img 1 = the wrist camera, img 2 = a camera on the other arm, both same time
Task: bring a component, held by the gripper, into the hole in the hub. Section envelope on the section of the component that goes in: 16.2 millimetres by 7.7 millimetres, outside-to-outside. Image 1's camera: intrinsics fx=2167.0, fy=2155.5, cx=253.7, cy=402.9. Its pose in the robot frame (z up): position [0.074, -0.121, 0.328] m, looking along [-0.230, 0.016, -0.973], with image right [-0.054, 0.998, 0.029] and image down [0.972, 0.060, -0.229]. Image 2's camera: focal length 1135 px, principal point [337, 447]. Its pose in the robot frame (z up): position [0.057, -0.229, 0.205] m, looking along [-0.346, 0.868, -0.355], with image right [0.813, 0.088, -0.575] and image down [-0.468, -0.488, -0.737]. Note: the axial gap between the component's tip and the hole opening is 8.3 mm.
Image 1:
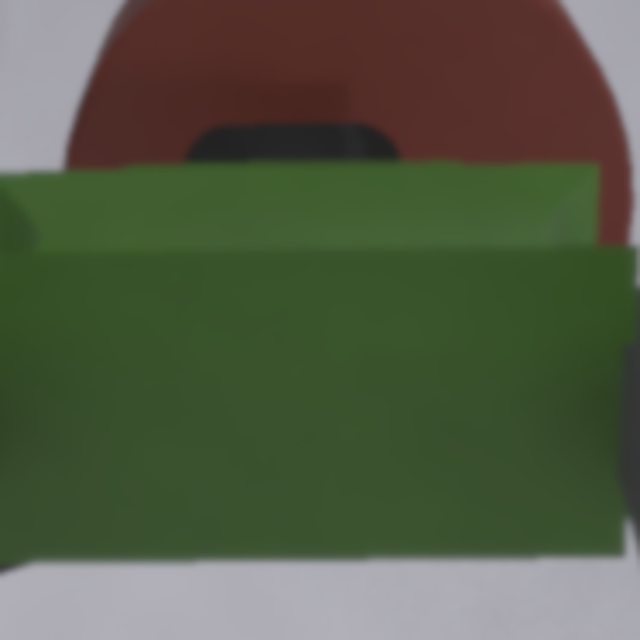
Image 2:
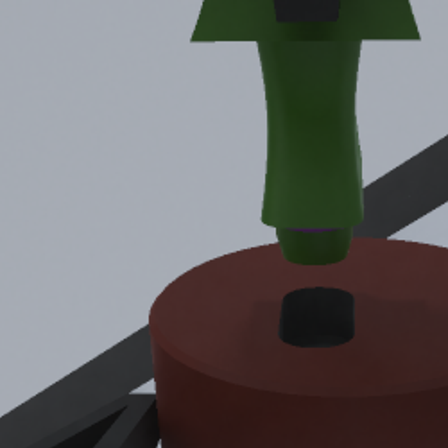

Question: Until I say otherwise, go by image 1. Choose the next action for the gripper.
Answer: It's lined up and straight, so guide it straight in.

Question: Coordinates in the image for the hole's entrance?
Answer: [292, 174]

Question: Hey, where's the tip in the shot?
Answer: [292, 205]

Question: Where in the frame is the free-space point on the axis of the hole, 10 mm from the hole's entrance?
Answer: [292, 212]

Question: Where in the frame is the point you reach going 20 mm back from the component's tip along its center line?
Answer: [293, 294]

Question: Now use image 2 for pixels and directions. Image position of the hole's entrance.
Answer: [317, 315]

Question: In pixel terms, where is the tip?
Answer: [316, 241]

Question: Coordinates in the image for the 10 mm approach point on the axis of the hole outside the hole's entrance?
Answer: [315, 226]

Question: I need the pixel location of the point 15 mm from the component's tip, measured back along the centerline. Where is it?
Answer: [313, 94]

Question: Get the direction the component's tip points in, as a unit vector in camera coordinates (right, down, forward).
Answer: [0.01, 0.87, 0.50]

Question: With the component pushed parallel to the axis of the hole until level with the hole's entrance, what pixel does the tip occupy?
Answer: [317, 315]

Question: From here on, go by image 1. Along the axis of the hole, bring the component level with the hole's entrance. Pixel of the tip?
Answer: [292, 174]
